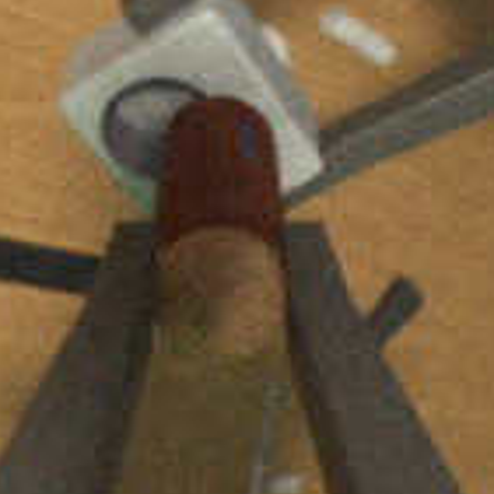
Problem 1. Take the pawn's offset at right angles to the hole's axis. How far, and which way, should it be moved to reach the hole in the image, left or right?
13 mm left
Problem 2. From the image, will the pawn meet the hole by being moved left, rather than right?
Yes
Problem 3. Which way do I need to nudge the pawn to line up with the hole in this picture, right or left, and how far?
Left, 13 mm
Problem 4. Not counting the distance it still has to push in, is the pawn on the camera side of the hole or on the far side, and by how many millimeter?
On the far side, 3 mm.
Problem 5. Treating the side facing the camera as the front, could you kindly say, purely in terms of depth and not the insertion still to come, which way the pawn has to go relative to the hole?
Toward the front
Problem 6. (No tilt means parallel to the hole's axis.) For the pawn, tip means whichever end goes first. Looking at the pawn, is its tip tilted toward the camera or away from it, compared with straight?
away
